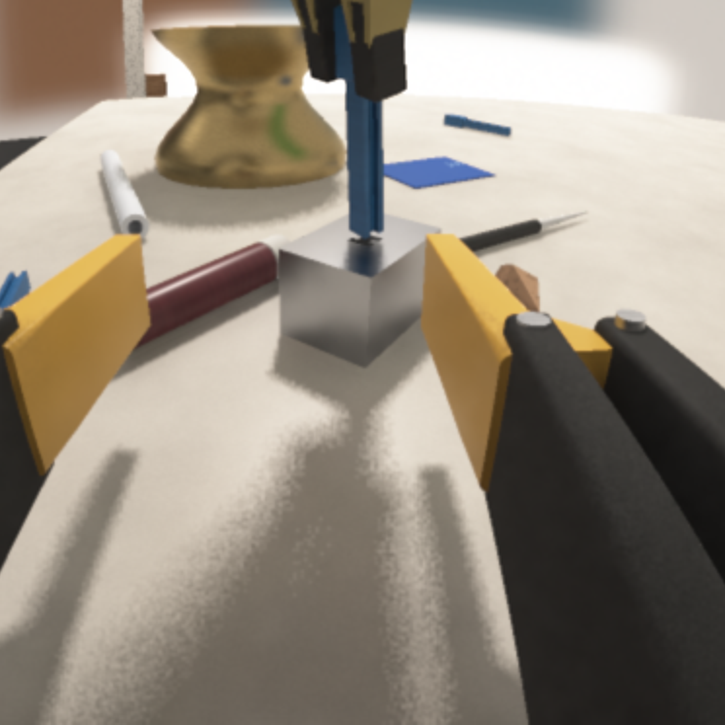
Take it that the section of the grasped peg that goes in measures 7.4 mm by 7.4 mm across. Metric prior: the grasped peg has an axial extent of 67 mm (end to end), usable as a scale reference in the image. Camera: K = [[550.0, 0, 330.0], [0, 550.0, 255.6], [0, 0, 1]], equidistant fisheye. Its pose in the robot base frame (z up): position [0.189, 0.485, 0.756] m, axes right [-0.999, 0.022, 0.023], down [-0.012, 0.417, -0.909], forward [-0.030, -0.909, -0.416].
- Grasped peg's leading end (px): (366, 231)
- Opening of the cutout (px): (365, 239)
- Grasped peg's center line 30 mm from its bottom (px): (364, 136)
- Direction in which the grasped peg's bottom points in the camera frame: [0.04, 0.87, 0.49]
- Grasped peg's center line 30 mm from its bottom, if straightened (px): (371, 134)
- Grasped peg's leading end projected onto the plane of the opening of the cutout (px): (365, 239)

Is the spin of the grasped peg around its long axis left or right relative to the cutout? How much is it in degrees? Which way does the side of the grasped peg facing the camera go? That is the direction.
Hard to tell from this view: probably between 42.0° left and 4.0° left. I'd look again from closer, or from another side.

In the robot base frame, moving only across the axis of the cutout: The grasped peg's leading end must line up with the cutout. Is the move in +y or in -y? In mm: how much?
-y, 0.2 mm

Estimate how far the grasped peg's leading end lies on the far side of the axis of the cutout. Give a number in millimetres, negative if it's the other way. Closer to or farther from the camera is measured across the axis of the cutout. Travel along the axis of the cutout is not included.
-0.2

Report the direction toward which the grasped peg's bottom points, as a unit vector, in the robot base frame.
[-0.07, -0.08, -0.99]

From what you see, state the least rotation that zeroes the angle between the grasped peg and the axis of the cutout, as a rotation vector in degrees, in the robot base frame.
[5, -4, 0]

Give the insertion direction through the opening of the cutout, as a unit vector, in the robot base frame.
[0.00, 0.00, -1.00]

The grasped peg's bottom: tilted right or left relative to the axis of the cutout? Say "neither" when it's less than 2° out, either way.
Right

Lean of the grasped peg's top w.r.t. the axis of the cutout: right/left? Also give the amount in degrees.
Left, 3.3°
